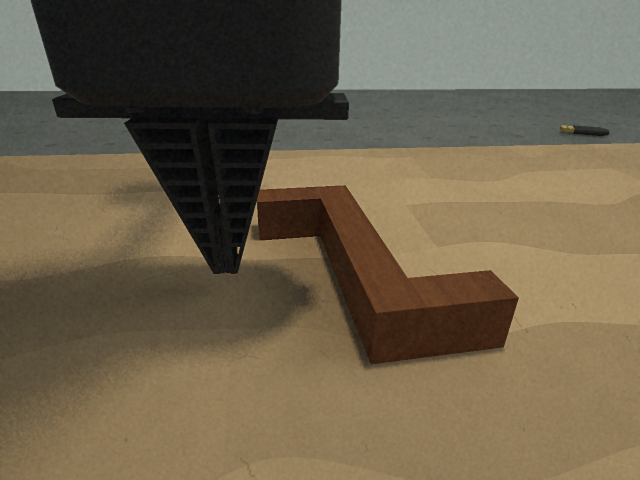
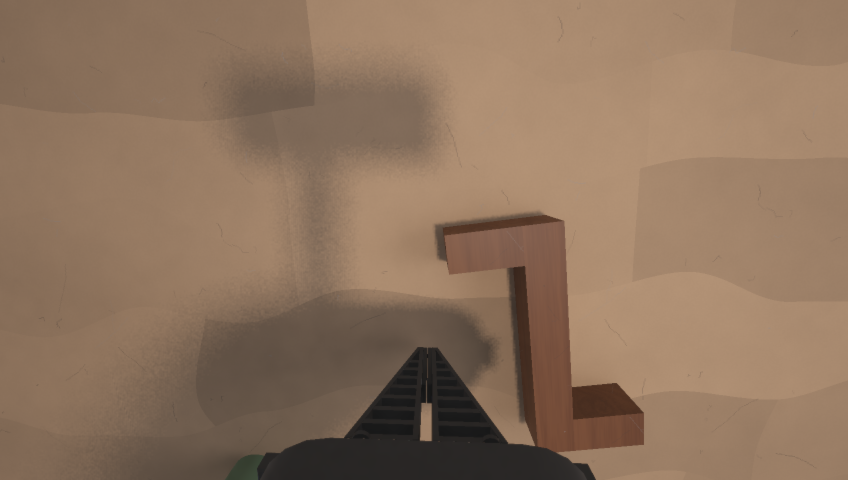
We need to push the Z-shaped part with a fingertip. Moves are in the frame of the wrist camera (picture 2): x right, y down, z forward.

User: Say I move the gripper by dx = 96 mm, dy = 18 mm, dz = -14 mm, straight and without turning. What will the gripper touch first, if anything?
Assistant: The Z-shaped part

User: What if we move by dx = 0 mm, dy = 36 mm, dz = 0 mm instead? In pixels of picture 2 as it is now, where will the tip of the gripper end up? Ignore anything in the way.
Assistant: [427, 429]
